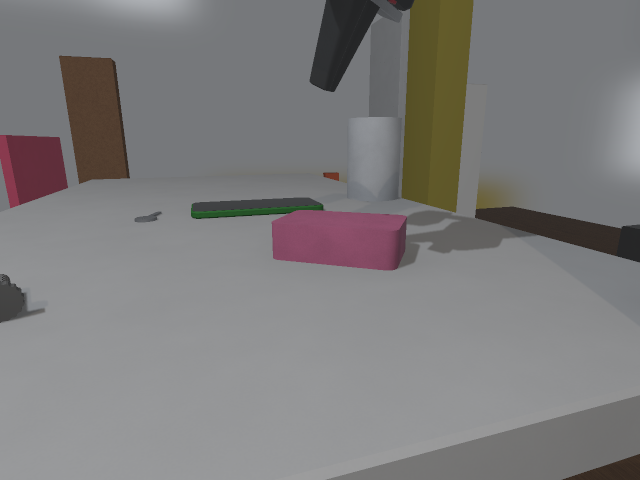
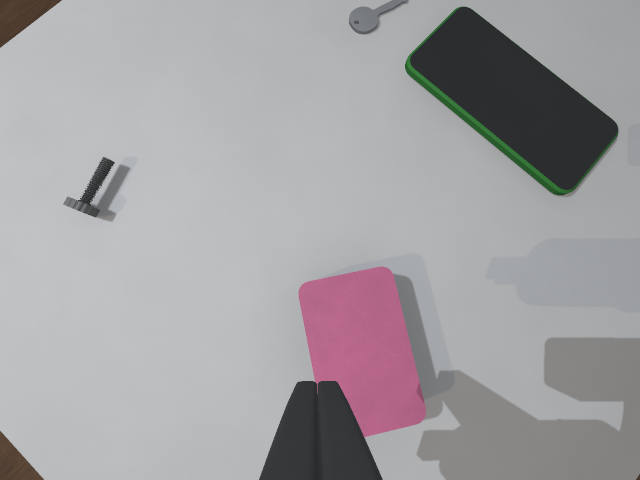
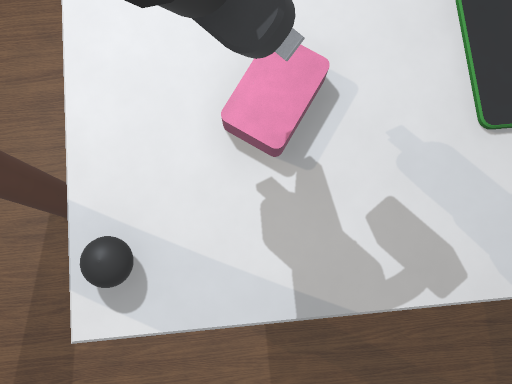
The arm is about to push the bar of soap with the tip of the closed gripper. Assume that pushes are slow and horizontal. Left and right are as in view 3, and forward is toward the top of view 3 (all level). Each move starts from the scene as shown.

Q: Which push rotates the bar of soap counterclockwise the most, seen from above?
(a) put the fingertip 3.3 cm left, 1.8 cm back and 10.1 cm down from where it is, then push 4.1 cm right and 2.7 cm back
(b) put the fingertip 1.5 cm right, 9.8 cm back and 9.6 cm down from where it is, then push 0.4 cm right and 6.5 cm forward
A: (a)

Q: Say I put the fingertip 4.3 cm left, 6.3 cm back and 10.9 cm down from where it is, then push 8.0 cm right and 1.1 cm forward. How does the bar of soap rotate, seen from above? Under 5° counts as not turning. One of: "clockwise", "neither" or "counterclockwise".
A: counterclockwise

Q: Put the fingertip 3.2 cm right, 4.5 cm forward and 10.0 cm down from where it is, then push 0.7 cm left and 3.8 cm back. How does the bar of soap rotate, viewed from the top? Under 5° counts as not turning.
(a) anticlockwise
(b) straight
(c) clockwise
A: b

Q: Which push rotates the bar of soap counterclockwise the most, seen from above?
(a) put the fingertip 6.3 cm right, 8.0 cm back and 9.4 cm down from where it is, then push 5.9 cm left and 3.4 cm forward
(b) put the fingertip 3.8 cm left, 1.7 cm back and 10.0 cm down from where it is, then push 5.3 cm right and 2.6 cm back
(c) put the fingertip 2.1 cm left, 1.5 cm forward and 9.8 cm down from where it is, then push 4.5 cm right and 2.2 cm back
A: (b)
